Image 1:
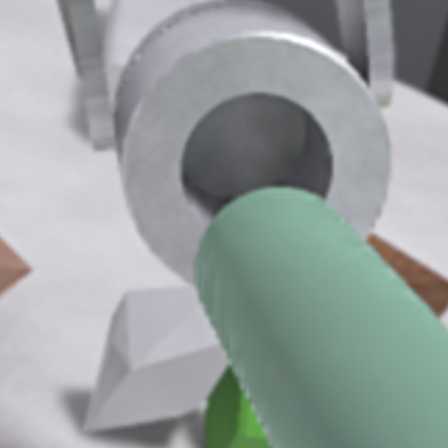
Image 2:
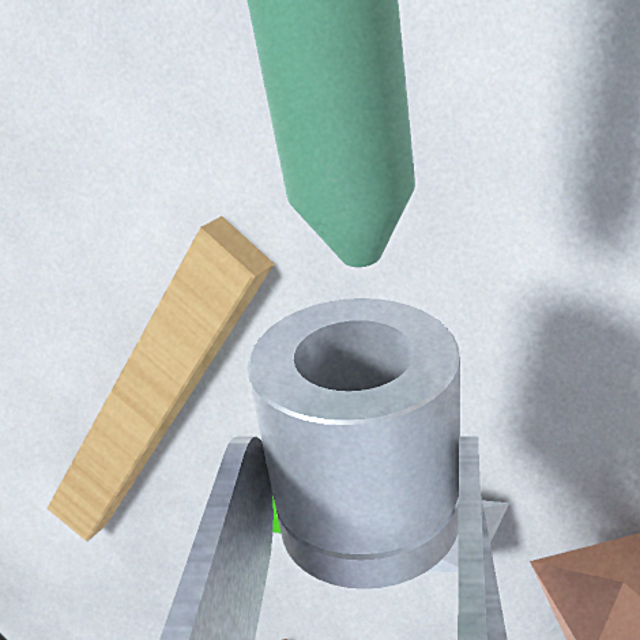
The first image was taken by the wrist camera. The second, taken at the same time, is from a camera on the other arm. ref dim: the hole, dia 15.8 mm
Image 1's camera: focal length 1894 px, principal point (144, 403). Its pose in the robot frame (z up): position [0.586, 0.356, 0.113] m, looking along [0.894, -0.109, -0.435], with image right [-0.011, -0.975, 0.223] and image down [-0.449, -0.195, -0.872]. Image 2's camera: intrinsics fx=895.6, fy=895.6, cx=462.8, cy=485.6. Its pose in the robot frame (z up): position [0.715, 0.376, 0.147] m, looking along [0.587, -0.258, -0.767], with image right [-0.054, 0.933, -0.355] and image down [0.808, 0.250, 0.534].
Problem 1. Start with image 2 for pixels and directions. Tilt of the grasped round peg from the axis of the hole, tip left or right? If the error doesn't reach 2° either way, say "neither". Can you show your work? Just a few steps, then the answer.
Tip at (361, 257)
20 mm back along its center line: (338, 97)
If it were straight, that would be at (347, 97)
The difference has a component of 9.3 px left
At about 8.97 px/mm, that's 9.3 / 8.97 = 1.0 mm
Its tail end leans asin(1.0 / 20) = 3° that way, so its tip points right
Answer: right
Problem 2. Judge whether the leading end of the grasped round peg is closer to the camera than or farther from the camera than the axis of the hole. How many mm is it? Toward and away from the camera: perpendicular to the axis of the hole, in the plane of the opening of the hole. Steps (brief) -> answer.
Image 2: tip at (361, 257), hole at (354, 354)
Image 1: tip at (261, 247), hole at (257, 169)
Let g be the gap along the axis, d the offset away from image 2's camera, and s the offset to the right in image 2
s ≈ 2.1 mm
In image 2 it looks 12.1 mm out along the axis: 0.81 g + 0.58 d - 0.01 s = 12.1
In image 1 it looks 7.0 mm out along the axis: 0.22 g + 0.96 d - 0.2 s = 7.0
Solving: g = 11.3 mm, d = 5.1 mm
Answer: 5.1 mm farther
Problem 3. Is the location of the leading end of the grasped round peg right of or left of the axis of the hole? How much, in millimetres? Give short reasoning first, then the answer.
Tip at (361, 257), hole at (354, 354)
Gap along the axis ≈ 11.2 mm
Pushed straight in, it lands at (367, 330)
Its miss has a component of 16.0 px right
Scale that way ≈ 7.48 px/mm
Offset = 16.0 / 7.48 = 2.1 mm
Answer: 2.1 mm right
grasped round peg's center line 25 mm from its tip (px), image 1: (305, 311)
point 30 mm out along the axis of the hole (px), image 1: (291, 235)
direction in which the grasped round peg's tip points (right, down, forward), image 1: [-0.09, -0.30, 0.95]
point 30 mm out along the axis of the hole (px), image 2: (330, 127)
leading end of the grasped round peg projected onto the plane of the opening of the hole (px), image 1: (250, 222)
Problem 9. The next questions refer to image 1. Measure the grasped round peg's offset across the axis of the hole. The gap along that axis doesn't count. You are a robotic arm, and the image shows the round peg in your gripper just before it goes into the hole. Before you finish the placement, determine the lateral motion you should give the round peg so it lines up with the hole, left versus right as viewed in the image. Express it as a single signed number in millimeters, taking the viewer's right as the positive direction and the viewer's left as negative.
+0.6 mm
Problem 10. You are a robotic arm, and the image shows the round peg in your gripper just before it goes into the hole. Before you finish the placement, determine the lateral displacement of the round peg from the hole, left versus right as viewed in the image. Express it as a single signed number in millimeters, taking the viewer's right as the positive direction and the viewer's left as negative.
-0.6 mm
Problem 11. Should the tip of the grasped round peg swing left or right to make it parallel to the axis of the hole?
right
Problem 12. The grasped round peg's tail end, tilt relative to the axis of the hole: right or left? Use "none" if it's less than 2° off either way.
right
